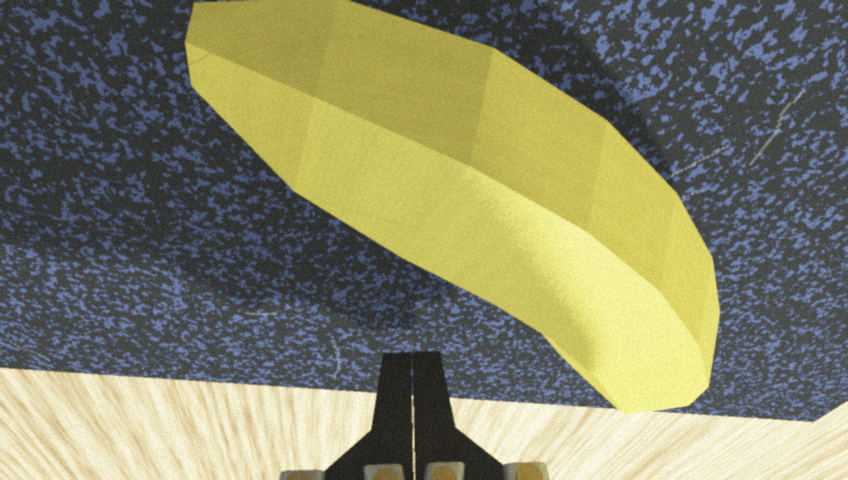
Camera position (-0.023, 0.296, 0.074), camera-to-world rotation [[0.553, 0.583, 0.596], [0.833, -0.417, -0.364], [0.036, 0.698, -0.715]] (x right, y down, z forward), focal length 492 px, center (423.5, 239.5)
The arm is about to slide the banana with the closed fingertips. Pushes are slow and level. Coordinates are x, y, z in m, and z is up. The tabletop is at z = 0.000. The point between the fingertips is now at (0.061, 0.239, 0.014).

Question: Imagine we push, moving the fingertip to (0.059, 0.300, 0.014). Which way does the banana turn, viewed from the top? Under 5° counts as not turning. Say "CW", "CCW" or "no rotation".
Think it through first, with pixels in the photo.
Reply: The push goes from (412, 372) to (680, 260).
In the photo, it goes mostly right.
The center of mass is at (555, 255).
The push's line passes below the center of mass.
Pushing right, below the center of mass, turns it counterclockwise.
Answer: CCW
